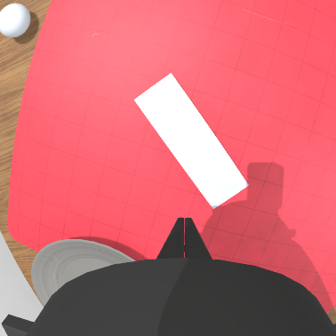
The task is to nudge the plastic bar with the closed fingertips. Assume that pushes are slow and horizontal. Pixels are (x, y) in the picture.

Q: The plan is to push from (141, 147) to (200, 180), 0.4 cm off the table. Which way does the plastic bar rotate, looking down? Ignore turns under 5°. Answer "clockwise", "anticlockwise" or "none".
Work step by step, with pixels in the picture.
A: In the picture, it goes mostly right.
The center of mass is at (193, 142).
The push's line passes below the center of mass.
Pushing right, below the center of mass, turns it counterclockwise.
Answer: anticlockwise
